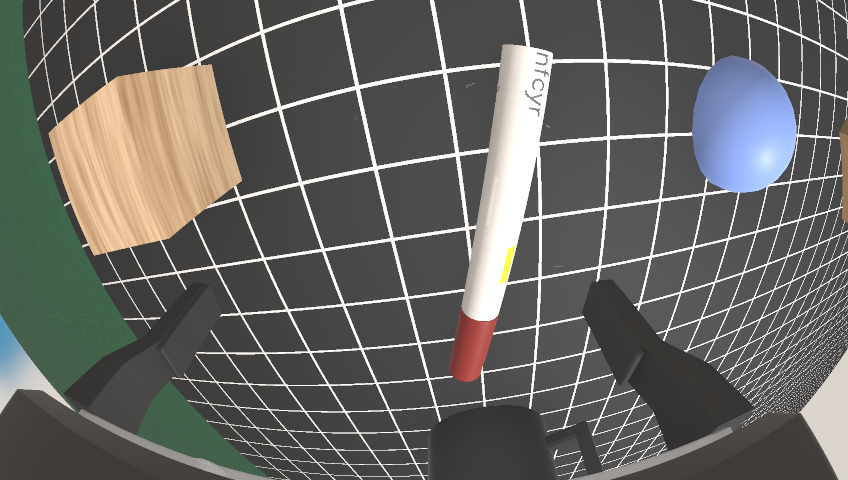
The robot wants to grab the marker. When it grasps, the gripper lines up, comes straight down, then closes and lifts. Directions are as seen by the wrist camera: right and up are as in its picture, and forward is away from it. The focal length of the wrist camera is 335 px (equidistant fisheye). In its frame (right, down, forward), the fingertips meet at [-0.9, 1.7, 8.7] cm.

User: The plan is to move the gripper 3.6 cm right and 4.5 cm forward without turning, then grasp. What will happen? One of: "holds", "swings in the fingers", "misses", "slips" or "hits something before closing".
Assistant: holds
